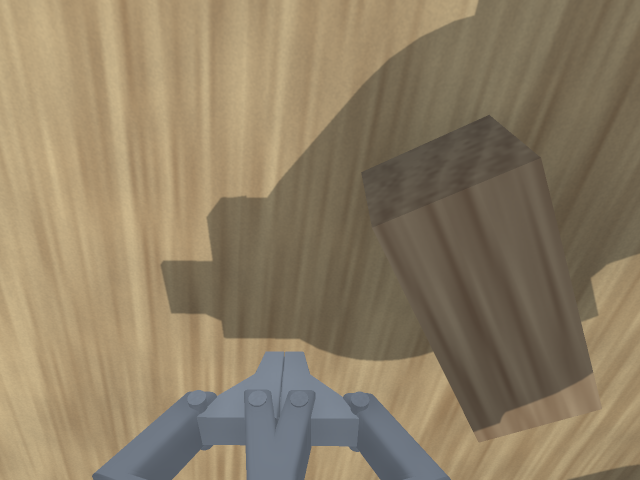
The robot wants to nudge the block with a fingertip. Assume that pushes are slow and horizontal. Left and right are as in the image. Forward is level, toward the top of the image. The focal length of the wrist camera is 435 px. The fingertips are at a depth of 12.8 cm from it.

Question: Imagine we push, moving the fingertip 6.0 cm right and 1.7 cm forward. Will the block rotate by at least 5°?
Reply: Yes

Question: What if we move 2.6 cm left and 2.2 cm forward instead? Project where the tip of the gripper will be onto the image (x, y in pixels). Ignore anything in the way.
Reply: (185, 306)

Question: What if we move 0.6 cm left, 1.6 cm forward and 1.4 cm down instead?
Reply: (266, 291)

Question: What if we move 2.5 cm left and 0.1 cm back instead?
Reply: (200, 367)

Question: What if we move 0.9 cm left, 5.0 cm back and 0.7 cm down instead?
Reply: (266, 447)

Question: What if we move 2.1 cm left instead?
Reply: (213, 364)
